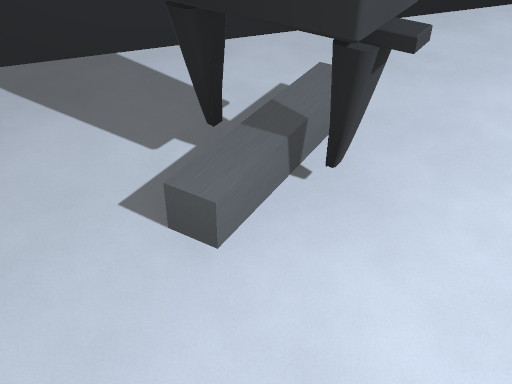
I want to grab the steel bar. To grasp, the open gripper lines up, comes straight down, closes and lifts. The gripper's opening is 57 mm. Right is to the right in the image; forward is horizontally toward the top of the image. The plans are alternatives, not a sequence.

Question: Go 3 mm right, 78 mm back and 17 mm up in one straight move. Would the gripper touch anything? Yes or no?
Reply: Yes

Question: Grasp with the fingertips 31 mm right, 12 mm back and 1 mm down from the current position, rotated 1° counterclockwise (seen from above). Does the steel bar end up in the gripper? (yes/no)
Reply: no

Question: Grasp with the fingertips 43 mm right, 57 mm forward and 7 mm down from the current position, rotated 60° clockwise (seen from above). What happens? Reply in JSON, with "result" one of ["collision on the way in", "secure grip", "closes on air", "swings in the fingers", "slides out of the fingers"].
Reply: {"result": "slides out of the fingers"}

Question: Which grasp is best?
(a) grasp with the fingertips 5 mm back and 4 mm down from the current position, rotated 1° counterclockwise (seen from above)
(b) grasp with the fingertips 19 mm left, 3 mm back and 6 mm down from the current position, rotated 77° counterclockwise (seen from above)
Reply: (a)

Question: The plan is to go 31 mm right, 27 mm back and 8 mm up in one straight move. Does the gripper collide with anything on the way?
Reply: Yes.

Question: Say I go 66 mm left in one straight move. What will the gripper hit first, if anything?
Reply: The steel bar

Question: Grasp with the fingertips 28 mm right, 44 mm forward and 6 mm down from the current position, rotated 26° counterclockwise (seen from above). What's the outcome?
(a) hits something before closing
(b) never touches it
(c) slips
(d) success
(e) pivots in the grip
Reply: e

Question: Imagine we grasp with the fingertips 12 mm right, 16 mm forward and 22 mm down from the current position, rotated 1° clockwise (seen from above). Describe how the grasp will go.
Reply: A finger hits the table on the way in.
